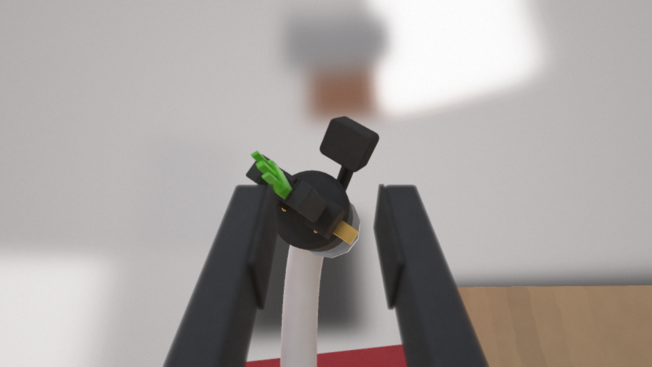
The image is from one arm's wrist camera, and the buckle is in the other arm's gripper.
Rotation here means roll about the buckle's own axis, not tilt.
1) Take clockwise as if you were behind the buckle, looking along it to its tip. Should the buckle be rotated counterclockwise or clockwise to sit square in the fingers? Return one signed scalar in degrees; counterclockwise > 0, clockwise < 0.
-26
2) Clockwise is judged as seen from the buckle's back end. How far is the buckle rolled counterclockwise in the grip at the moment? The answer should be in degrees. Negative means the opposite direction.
+26
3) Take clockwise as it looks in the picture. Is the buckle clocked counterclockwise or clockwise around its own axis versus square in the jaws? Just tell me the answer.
Clockwise
